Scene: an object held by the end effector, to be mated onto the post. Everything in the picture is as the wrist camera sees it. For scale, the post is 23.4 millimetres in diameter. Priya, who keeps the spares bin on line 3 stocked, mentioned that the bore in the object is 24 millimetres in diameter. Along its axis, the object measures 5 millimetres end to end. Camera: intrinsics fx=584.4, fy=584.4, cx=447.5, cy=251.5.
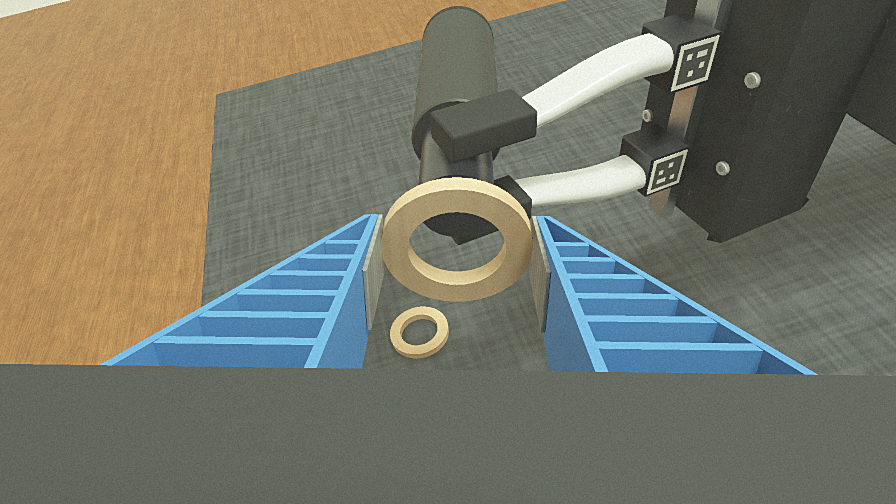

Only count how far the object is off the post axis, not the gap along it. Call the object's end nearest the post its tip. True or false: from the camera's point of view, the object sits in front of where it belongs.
True
